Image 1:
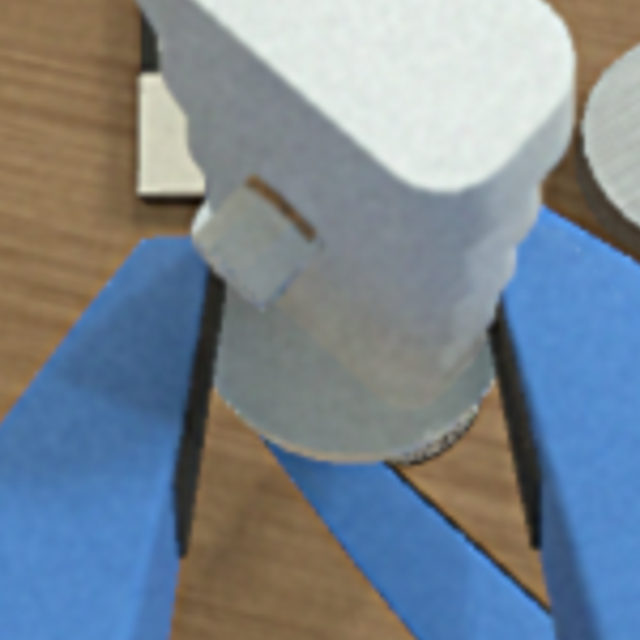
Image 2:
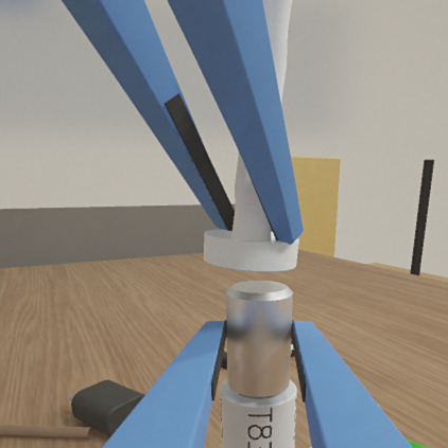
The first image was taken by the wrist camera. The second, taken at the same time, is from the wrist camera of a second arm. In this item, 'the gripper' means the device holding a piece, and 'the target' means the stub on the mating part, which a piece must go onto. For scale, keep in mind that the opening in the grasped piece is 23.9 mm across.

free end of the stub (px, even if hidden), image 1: (356, 272)
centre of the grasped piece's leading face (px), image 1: (352, 302)
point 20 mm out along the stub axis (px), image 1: (342, 232)
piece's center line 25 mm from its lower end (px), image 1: (350, 238)
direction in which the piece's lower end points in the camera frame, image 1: [0.02, 0.22, 0.98]
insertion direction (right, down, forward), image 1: [0.08, 0.17, 0.98]
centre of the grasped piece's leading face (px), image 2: (249, 262)
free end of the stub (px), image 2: (259, 286)
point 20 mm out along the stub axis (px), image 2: (259, 225)
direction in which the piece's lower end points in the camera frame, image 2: [-0.07, 0.94, 0.32]
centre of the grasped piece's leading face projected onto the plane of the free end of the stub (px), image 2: (249, 288)
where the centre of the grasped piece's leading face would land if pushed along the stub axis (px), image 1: (357, 316)

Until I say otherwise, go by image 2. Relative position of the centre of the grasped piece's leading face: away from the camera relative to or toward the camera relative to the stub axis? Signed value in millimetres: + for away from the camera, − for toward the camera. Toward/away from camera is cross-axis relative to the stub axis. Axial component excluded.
-3

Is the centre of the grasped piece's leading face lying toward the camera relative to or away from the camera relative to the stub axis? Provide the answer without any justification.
toward

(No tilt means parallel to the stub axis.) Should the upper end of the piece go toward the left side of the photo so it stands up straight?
Yes

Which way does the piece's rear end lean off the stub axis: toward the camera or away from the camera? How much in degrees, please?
toward, 1°

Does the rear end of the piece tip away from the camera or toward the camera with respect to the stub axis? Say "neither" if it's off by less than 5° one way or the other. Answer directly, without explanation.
neither

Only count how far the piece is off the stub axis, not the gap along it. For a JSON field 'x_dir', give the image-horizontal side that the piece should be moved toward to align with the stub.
right
